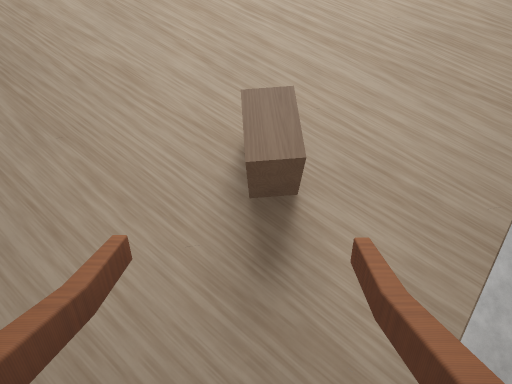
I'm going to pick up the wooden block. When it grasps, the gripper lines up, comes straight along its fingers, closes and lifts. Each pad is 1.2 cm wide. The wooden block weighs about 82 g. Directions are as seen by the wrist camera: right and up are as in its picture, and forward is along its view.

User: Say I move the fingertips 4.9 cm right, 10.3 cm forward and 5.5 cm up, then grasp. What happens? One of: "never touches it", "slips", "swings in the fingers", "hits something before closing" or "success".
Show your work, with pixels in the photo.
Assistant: Open fingertips: (254, 147) and (372, 148)
Their height above the table: 3.2 cm
Way in: a finger hits the wooden block at (245, 161).
Answer: hits something before closing
